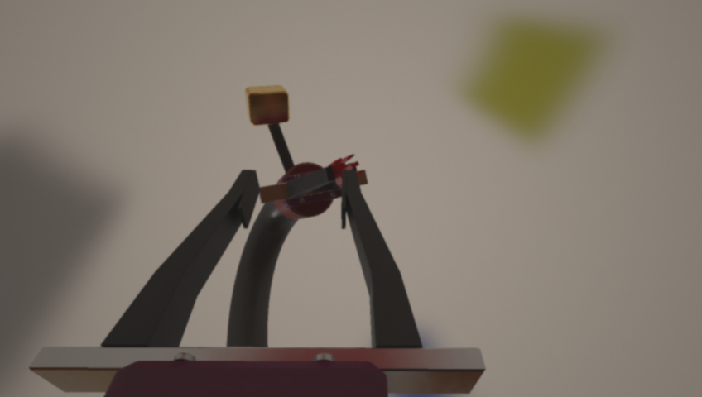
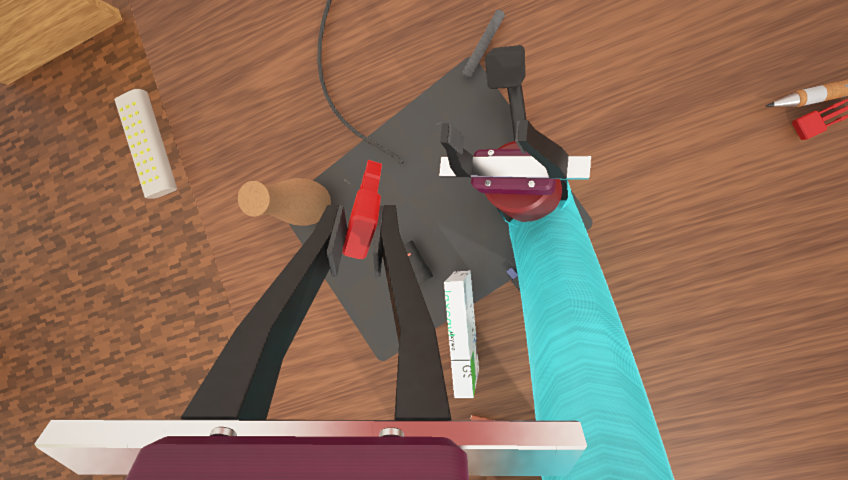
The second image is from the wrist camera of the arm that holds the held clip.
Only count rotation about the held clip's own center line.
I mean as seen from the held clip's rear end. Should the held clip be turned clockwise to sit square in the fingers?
no
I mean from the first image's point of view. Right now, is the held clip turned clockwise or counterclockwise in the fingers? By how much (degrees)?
19° counterclockwise
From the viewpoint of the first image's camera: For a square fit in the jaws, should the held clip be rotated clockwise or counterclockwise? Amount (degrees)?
19° clockwise
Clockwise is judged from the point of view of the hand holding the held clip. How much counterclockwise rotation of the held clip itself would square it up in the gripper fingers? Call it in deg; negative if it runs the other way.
19
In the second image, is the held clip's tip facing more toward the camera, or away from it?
away
